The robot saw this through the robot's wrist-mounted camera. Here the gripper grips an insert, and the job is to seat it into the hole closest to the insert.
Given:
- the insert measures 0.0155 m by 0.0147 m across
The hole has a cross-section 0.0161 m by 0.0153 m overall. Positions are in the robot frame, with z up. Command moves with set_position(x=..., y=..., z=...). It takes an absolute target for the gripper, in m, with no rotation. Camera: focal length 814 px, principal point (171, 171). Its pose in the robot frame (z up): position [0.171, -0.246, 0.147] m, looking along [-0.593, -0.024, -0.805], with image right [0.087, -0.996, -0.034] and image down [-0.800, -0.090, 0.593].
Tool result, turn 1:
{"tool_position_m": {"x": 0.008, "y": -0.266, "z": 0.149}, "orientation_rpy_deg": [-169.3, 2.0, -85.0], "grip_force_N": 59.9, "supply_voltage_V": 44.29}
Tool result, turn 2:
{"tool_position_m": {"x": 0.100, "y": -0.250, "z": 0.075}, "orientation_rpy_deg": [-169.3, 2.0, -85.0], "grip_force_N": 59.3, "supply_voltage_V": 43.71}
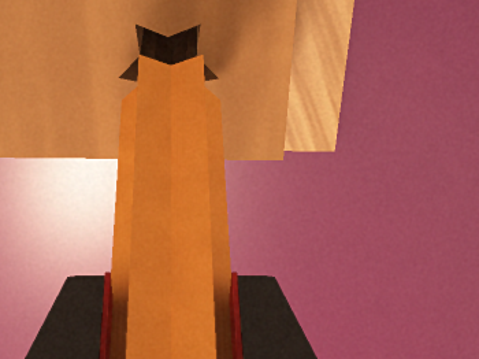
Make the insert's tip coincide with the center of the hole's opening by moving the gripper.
set_position(x=0.102, y=-0.249, z=0.072)
